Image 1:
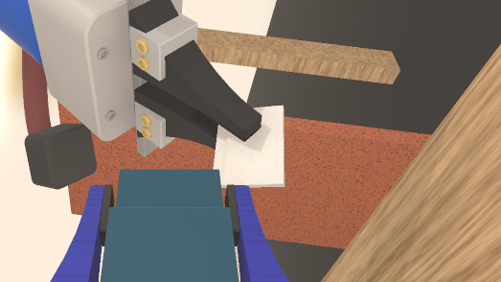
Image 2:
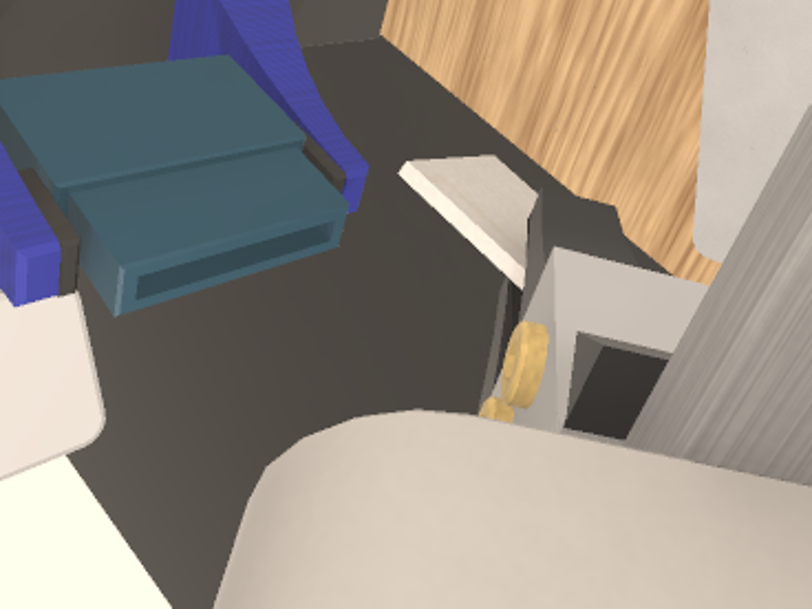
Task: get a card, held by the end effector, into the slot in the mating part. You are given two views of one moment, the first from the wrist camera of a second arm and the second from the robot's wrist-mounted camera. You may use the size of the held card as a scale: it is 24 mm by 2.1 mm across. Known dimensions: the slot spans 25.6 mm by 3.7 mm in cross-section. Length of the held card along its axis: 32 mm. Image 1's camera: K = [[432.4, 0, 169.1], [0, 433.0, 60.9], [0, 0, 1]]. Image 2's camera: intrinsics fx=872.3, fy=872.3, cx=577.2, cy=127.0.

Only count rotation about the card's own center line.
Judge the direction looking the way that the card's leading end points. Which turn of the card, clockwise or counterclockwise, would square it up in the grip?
Counterclockwise
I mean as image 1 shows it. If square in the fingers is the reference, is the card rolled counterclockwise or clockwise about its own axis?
Counterclockwise
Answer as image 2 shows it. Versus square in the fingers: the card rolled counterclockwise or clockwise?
Clockwise
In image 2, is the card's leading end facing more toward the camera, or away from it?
Away
